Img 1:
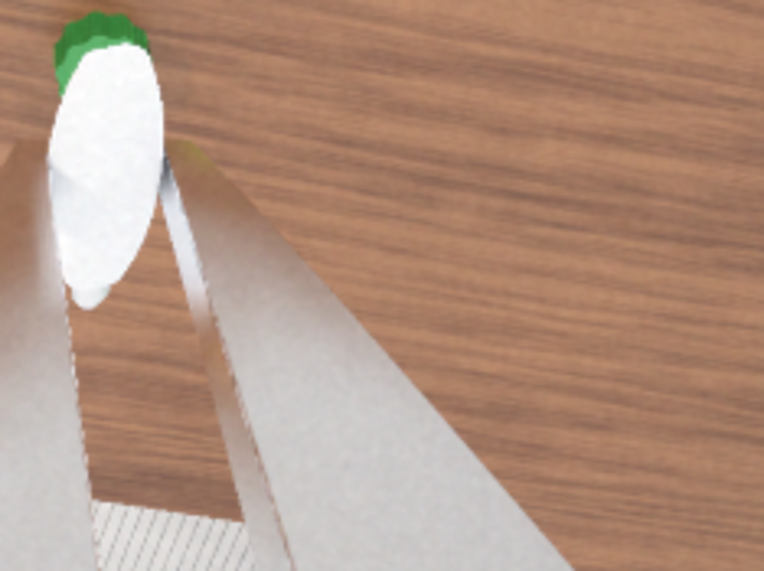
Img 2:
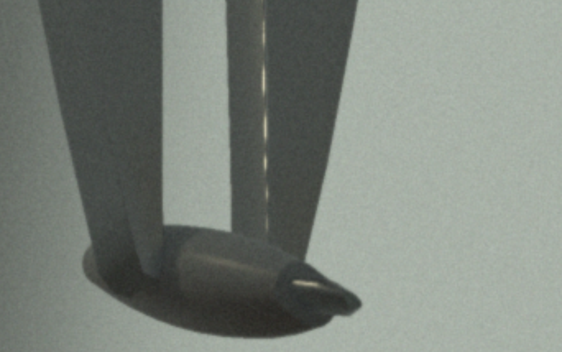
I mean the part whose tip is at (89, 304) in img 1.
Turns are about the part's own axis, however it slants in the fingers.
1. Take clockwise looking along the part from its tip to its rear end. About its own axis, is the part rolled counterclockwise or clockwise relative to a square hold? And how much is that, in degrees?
clockwise, 17 degrees
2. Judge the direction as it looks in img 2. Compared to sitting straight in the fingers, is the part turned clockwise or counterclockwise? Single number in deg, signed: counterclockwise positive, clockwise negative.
-17
